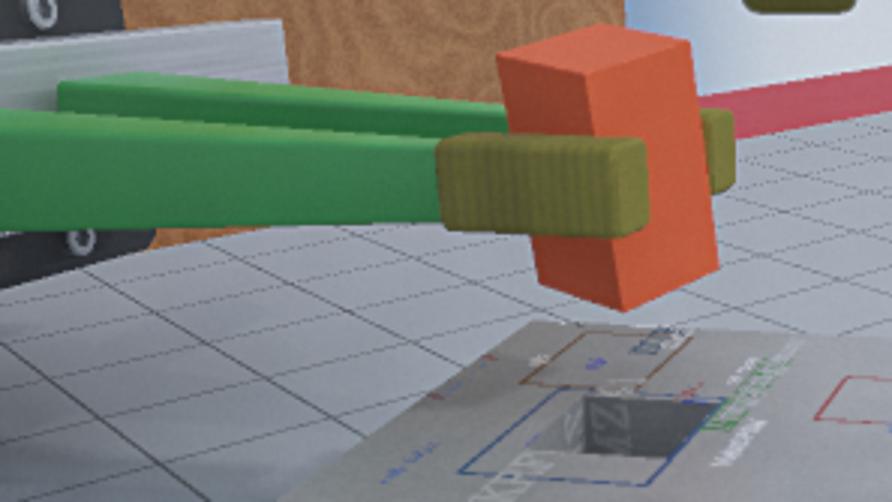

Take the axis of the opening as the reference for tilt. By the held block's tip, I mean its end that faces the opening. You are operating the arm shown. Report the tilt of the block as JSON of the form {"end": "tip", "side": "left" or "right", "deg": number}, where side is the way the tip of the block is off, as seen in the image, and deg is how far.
{"end": "tip", "side": "right", "deg": 3}
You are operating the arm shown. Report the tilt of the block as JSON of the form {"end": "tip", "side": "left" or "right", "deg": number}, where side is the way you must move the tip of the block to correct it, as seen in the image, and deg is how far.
{"end": "tip", "side": "left", "deg": 3}
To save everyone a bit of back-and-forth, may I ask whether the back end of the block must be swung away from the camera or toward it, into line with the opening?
Away
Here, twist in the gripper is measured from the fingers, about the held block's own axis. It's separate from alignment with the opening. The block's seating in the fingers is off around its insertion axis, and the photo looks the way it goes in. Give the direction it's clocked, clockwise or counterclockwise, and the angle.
clockwise, 28°
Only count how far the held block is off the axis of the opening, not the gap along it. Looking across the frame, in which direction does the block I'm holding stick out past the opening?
To the right.
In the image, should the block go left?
Yes
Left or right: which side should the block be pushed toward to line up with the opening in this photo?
left
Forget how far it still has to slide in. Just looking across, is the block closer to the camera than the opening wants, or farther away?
farther away
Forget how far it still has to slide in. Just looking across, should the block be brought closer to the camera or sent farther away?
closer
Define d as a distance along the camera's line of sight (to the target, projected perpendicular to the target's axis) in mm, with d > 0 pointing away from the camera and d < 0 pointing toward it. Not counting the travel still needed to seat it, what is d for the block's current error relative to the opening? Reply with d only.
17
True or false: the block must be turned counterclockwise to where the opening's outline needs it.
True
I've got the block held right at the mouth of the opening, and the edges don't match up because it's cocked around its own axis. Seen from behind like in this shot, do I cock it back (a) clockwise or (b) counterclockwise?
b
